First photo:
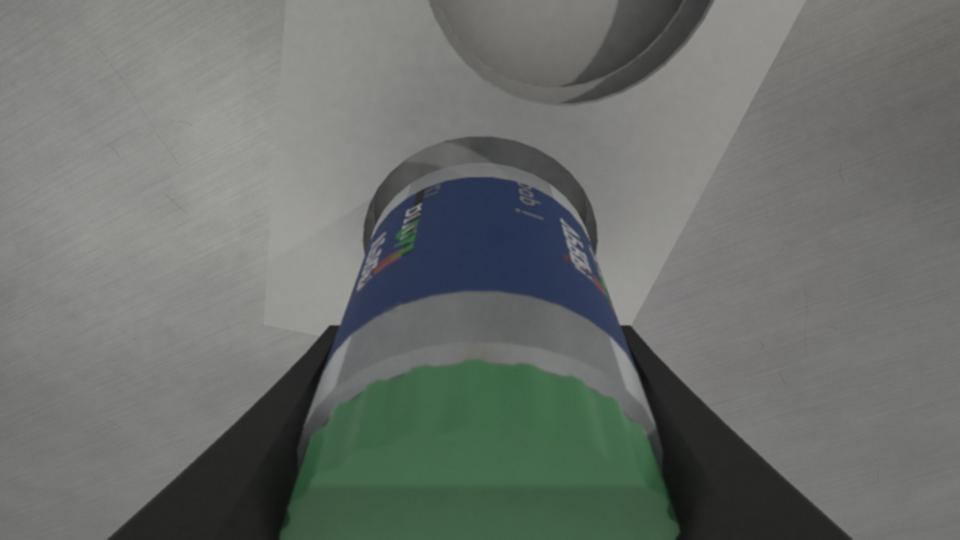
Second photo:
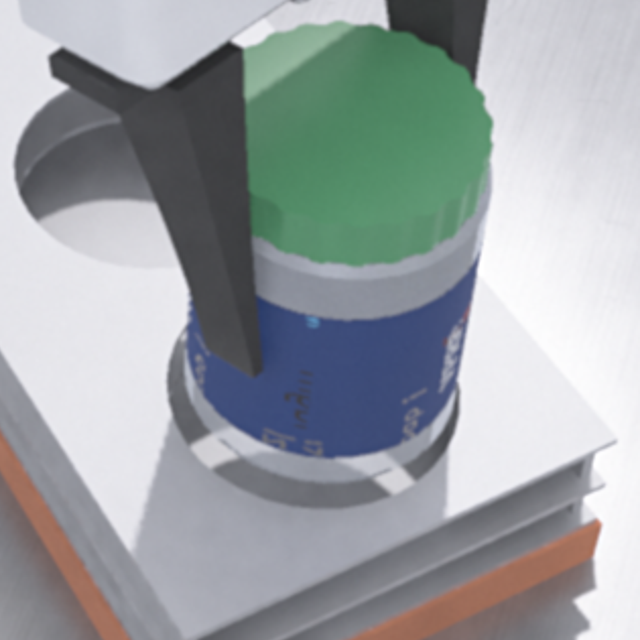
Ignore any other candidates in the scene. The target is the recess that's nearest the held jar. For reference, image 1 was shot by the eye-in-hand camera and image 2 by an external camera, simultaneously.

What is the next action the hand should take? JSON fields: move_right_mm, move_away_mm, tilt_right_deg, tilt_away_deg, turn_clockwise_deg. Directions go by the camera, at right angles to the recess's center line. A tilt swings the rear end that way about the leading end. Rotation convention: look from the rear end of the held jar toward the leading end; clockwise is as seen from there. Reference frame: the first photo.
{"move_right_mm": 0.1, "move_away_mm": -1.4, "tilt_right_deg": 0, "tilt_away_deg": 0, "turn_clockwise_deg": 0}
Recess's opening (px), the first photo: [480, 250]
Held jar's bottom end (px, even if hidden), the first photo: [479, 263]
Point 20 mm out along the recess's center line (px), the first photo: [480, 289]
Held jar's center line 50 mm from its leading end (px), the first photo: [479, 391]
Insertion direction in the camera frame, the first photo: [0.00, -0.54, 0.84]
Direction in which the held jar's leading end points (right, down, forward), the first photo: [0.00, -0.54, 0.84]
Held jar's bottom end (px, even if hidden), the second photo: [319, 376]
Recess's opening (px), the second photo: [313, 386]
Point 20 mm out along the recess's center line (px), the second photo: [319, 331]
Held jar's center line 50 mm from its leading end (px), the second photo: [336, 232]
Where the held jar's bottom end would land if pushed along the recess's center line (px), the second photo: [317, 390]
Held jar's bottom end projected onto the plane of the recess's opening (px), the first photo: [479, 254]
